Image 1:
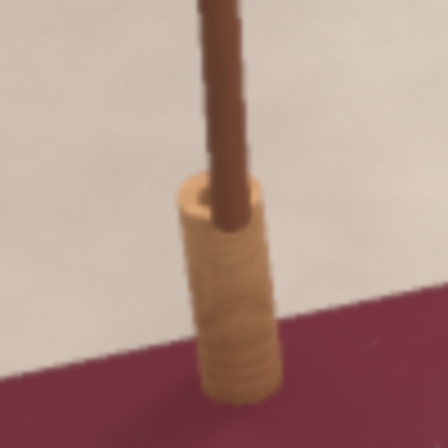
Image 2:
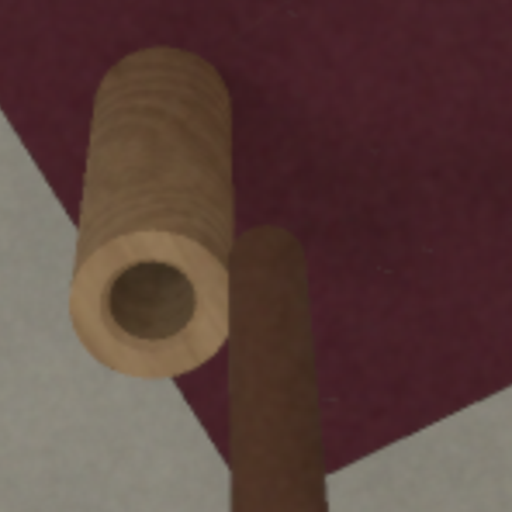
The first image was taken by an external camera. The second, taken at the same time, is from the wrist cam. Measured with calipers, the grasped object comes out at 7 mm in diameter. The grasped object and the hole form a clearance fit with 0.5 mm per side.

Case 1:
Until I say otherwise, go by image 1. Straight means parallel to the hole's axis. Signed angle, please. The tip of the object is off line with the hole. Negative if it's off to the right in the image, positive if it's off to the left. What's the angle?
3°

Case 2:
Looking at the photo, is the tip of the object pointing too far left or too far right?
It's pointing too far left.

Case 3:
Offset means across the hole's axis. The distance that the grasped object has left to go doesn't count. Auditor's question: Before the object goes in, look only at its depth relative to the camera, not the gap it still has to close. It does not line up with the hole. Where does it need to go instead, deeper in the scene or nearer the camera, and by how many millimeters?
Deeper in the scene, 12 mm

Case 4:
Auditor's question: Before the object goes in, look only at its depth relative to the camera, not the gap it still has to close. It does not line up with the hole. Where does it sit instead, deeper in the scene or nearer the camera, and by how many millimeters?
Nearer the camera, 12 mm

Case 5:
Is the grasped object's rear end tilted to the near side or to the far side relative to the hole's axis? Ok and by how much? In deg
1° to the near side

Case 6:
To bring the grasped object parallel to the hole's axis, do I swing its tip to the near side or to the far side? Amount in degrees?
1° to the near side
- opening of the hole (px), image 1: (219, 193)
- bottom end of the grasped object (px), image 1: (231, 221)
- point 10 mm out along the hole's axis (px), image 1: (213, 147)
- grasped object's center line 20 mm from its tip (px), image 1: (226, 128)
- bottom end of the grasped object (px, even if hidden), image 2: (266, 259)
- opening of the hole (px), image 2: (152, 305)
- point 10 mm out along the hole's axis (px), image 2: (149, 363)
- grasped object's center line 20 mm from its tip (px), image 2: (272, 367)
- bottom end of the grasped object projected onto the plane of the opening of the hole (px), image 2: (265, 248)
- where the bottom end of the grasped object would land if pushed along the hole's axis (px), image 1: (232, 231)
